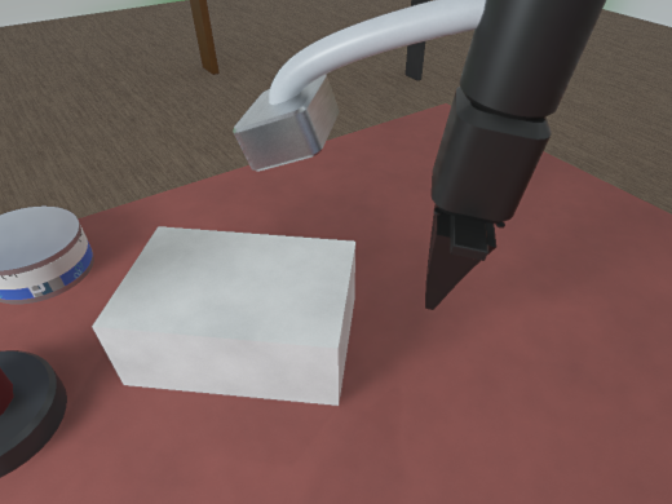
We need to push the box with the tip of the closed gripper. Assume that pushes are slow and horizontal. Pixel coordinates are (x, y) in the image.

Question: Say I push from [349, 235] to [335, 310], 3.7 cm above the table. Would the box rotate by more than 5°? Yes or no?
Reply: Yes

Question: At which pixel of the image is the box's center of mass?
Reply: [243, 310]
